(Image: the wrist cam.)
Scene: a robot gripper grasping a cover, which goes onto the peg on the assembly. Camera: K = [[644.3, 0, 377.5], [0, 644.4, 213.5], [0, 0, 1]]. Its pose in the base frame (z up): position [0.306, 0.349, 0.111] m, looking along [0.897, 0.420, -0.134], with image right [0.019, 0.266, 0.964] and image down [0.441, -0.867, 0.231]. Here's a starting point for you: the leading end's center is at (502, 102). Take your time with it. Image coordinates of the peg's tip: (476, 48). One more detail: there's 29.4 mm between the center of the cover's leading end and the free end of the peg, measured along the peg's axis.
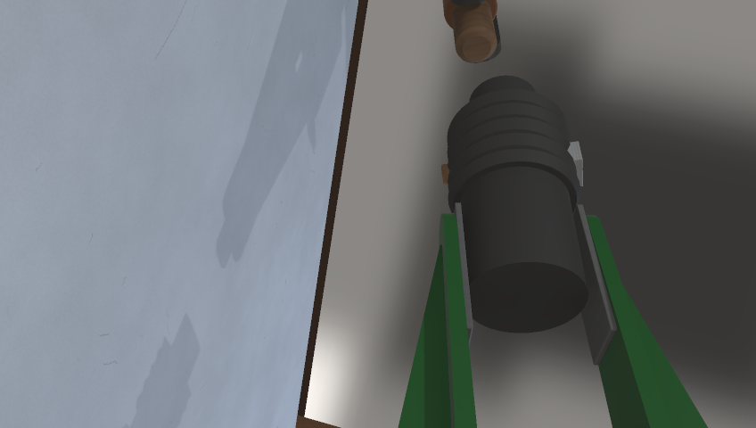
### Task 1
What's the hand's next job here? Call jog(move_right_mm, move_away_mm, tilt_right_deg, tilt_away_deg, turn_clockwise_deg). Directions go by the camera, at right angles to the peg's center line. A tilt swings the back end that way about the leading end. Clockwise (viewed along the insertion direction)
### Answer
jog(-4.5, 0.9, 3, 0, 0)
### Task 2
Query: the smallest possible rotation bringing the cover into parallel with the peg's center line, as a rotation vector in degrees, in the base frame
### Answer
[-2, 1, -1]
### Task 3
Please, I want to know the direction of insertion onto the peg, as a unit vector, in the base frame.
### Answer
[0.30, 0.92, -0.24]
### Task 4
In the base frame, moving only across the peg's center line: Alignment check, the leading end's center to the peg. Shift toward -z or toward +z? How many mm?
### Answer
4 mm -z
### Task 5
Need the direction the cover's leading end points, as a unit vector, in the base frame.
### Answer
[0.28, 0.94, -0.20]
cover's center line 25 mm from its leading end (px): (509, 167)
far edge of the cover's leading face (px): (506, 128)
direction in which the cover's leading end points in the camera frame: [0.06, -0.74, 0.67]
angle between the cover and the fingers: 3°
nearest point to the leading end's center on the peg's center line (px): (486, 109)
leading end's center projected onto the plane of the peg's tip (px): (491, 42)
